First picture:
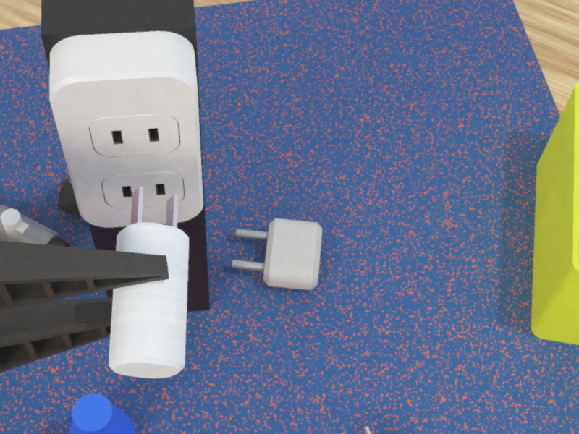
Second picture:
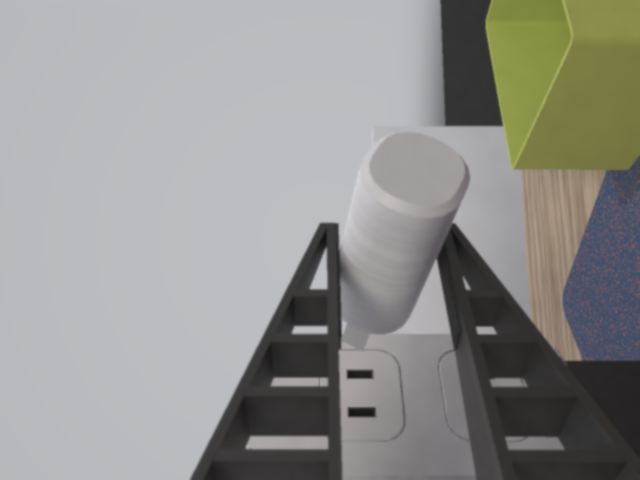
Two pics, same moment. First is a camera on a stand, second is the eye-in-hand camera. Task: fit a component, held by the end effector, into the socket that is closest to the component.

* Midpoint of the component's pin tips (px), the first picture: [155, 193]
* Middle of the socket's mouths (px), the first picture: [135, 136]
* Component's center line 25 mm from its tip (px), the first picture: [152, 261]
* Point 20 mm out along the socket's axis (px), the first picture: [137, 184]
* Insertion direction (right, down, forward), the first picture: [-0.11, -0.86, 0.50]
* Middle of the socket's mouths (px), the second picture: [360, 392]
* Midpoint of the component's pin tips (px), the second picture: [362, 327]
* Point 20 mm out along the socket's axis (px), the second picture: [364, 354]
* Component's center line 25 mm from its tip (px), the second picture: [380, 274]
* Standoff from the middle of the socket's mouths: 24 mm
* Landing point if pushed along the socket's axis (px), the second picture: [358, 375]
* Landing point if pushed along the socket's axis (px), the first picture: [152, 134]
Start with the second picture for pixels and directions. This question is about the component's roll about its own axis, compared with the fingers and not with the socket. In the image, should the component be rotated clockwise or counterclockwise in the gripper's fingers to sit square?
counterclockwise
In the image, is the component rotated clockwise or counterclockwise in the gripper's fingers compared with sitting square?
clockwise
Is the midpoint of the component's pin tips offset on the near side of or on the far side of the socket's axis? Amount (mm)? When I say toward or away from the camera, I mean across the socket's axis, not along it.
6 mm to the far side
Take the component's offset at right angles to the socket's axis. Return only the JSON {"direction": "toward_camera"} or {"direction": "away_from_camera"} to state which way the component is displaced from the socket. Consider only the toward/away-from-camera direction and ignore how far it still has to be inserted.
{"direction": "away_from_camera"}
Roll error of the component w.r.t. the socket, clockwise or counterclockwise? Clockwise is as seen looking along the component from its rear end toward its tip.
Clockwise
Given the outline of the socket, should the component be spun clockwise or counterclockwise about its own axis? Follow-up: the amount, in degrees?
27° counterclockwise
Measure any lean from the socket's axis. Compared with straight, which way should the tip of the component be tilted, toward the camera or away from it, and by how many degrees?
Toward the camera, 5°
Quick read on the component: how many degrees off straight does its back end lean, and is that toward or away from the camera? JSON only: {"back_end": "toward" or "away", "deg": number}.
{"back_end": "toward", "deg": 5}
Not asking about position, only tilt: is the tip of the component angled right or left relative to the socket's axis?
Left
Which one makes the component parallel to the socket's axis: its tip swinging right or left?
Right
